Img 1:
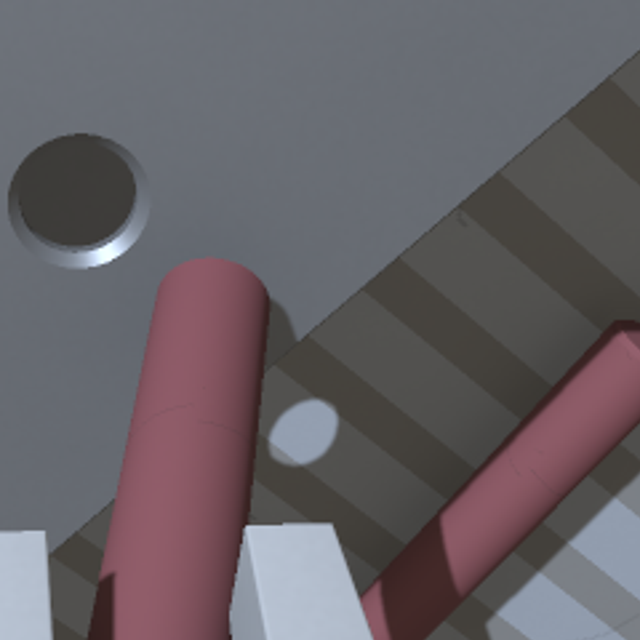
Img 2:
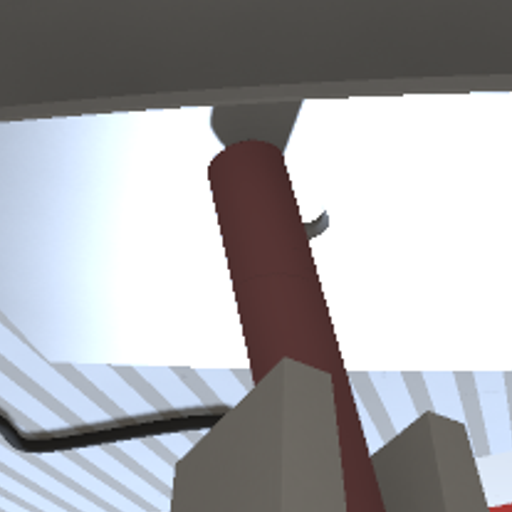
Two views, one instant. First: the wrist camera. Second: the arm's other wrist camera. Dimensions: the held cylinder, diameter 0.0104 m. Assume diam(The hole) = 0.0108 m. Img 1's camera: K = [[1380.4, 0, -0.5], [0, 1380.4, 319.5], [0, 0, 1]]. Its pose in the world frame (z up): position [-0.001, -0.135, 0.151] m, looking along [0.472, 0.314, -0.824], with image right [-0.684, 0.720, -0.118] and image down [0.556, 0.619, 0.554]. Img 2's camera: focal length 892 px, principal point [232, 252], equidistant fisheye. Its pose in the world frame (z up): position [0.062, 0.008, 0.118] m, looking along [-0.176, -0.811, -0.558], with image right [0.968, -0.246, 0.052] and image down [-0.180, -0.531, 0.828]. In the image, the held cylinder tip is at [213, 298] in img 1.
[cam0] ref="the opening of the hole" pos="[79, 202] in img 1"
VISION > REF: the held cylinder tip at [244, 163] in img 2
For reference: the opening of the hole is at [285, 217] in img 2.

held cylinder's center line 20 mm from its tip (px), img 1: [190, 448]
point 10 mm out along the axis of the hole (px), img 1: [87, 245]
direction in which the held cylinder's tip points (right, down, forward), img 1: [0.21, -0.62, 0.75]
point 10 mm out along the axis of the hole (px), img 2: [278, 276]
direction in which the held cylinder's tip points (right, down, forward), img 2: [-0.18, -0.80, 0.58]
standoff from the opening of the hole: 2 mm
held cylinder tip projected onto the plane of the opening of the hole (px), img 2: [246, 154]
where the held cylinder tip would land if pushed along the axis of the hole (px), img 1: [210, 291]

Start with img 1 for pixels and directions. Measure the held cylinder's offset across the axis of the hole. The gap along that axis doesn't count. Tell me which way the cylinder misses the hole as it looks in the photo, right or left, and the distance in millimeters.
Right, 9 millimeters

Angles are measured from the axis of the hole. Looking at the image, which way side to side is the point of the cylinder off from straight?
Right

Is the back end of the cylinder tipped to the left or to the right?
left

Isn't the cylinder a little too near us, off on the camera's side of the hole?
No

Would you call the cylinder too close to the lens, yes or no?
No

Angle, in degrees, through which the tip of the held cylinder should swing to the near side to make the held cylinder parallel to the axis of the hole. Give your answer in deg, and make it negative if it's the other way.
-9

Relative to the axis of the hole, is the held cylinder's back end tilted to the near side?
no
